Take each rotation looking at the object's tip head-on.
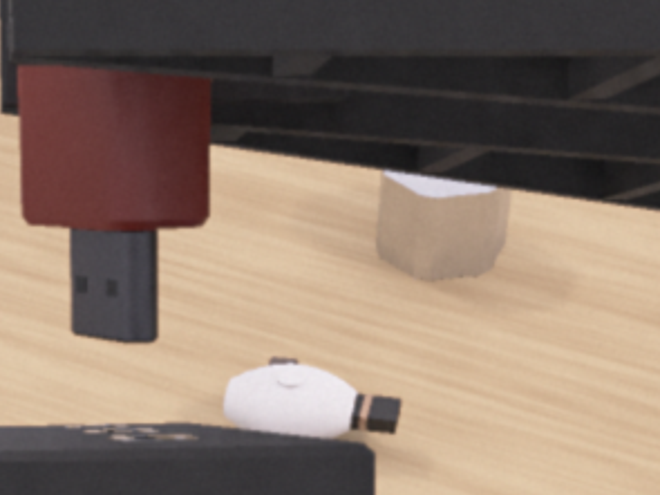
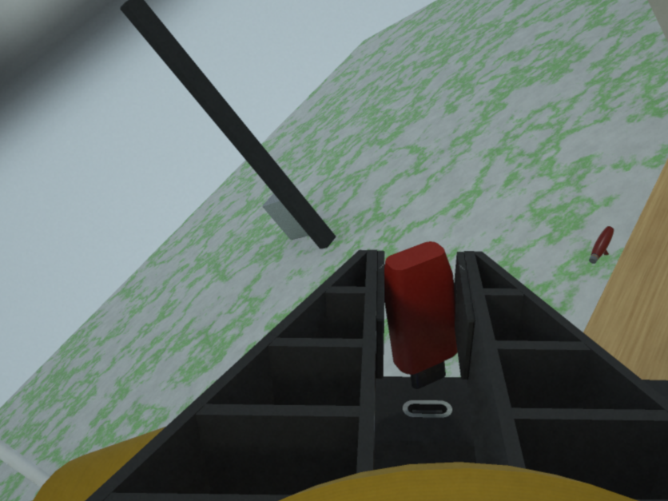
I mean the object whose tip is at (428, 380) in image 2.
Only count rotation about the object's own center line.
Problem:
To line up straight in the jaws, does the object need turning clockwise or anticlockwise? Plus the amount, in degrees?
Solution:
27° anticlockwise
